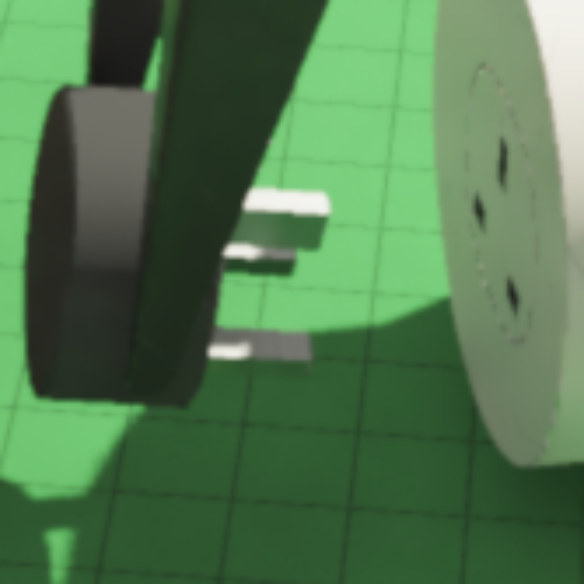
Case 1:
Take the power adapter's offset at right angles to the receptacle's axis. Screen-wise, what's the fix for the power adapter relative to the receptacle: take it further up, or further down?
Take it further up on the screen.
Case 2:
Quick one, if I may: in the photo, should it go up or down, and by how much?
Up, 6 mm
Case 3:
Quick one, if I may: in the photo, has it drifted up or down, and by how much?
Down, 6 mm
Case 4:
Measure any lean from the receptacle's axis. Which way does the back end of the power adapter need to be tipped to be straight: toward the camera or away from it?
The back end needs to be tipped away from the camera.
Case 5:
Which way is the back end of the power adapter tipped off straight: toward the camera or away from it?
The back end is tipped toward the camera.
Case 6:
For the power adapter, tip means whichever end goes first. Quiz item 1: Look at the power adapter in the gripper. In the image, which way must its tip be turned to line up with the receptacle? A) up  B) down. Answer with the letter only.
A
